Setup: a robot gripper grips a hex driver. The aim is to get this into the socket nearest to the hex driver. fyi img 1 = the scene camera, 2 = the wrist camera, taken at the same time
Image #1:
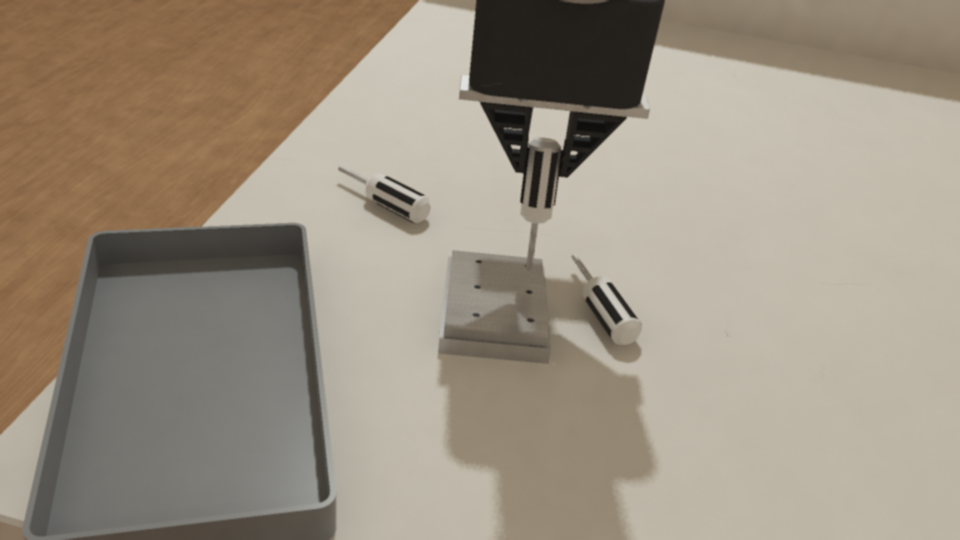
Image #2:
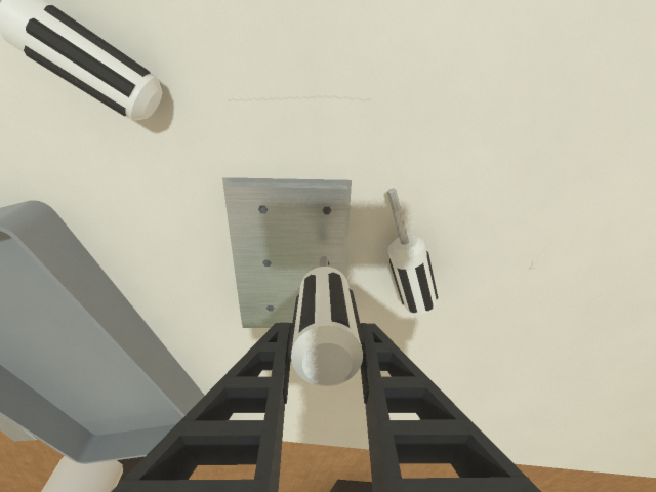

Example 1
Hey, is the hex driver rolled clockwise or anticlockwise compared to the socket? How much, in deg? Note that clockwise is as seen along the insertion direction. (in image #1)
Can't tell exactly from this view: probably between 11.0° clockwise and 24.0° anticlockwise. I'd look again from closer, or from another side.
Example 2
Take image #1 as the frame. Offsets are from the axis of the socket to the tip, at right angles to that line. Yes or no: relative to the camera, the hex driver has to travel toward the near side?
Yes
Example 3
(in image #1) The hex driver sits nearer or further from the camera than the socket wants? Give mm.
Further, 8 mm.
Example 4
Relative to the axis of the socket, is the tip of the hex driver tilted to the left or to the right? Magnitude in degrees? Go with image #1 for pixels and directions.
right, 1.1°
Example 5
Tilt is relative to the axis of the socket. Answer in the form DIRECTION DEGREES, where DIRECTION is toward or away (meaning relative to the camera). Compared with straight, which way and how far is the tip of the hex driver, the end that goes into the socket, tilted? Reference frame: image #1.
toward 10.9
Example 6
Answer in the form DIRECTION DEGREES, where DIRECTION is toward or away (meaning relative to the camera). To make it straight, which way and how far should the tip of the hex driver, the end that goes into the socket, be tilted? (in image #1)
away 10.9
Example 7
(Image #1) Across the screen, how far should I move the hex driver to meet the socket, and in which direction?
2 mm to the right
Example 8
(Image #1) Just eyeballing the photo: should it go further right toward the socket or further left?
It should go further right.
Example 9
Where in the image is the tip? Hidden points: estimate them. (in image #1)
(528, 269)
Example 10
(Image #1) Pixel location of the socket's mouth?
(529, 292)
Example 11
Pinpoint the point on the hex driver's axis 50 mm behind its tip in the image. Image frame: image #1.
(539, 186)
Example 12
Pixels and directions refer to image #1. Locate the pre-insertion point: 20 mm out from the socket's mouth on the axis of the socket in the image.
(533, 262)
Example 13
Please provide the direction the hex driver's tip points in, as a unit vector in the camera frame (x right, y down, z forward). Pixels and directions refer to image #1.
[-0.10, 0.94, 0.34]
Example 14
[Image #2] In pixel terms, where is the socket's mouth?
(325, 263)
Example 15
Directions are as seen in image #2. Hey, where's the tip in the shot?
(323, 259)
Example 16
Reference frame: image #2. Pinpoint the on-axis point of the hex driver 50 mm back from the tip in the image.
(325, 310)
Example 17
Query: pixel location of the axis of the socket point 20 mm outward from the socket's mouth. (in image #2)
(326, 286)
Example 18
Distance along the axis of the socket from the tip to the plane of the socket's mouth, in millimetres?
10 mm
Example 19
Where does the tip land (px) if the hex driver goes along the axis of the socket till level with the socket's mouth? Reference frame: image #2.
(323, 249)
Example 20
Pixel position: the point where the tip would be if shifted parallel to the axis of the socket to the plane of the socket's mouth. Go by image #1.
(526, 284)
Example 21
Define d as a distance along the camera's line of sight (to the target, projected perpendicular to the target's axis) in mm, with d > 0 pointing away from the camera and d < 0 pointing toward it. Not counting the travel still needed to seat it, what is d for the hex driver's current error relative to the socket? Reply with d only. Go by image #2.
-9
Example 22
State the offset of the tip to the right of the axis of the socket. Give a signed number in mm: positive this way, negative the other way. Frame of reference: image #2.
-1
